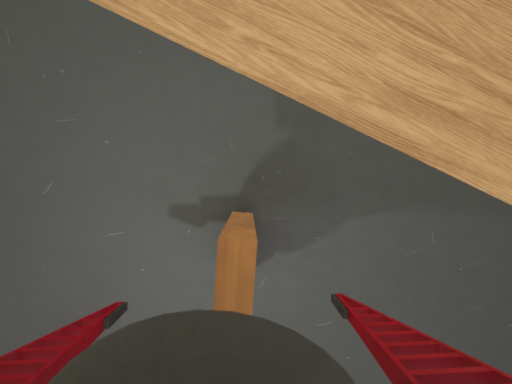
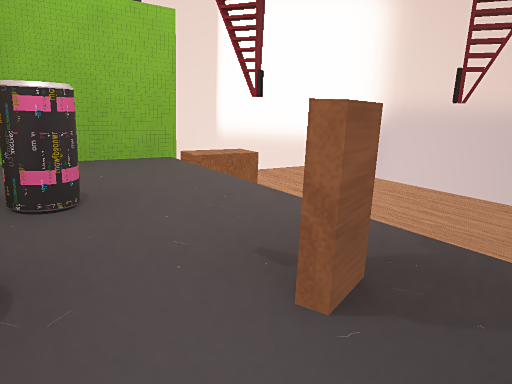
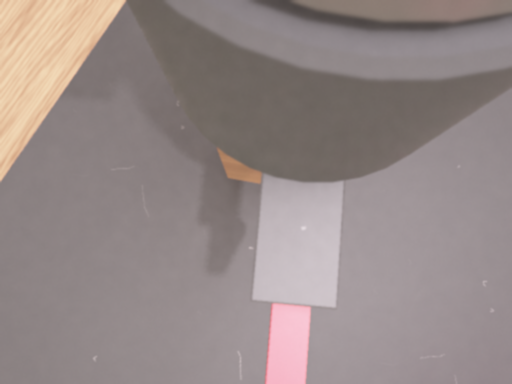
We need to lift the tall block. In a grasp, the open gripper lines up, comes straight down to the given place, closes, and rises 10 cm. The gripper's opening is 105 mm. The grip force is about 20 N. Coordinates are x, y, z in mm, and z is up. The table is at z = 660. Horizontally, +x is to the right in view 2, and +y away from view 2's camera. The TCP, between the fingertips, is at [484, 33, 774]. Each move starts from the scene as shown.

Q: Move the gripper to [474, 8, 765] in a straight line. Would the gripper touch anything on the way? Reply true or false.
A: false

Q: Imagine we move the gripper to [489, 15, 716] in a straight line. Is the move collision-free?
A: Yes.

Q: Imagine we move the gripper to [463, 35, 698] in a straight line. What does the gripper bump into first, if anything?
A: The tall block

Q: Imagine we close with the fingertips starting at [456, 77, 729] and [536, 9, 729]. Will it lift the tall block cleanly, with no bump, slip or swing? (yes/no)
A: yes

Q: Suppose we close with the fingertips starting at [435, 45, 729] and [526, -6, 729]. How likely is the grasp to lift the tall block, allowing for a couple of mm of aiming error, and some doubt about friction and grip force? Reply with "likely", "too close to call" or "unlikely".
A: likely

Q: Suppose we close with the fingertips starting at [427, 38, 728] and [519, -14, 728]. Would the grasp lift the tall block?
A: Yes
